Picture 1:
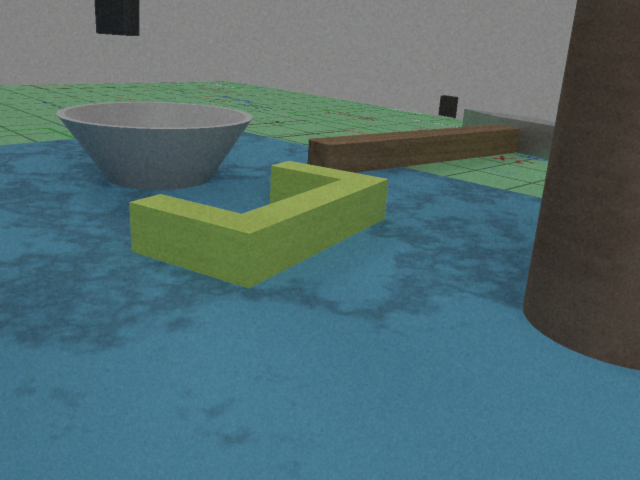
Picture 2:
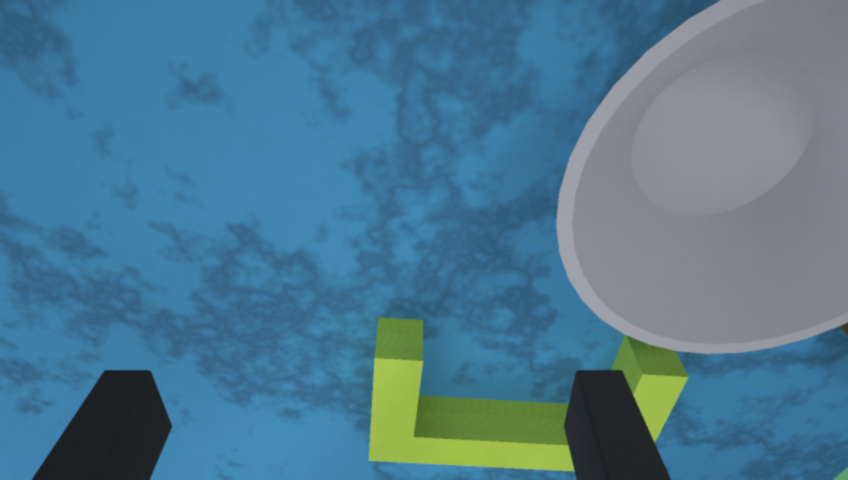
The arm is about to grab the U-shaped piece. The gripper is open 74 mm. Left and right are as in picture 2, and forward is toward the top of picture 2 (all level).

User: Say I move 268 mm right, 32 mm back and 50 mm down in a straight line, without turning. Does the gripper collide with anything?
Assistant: No.
